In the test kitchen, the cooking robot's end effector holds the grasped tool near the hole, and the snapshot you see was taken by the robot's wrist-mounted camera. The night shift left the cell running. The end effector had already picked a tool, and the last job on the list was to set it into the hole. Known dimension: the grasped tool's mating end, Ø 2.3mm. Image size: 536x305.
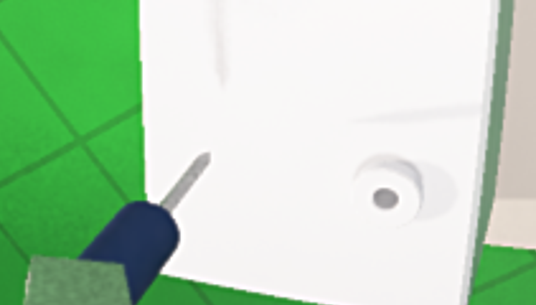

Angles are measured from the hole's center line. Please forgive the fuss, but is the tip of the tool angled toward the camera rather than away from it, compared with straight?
No

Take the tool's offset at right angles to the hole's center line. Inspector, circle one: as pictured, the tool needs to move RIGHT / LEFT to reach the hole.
Right

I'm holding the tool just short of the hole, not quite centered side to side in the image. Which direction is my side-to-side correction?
Rightward.

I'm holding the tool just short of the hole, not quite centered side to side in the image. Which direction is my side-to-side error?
Leftward.
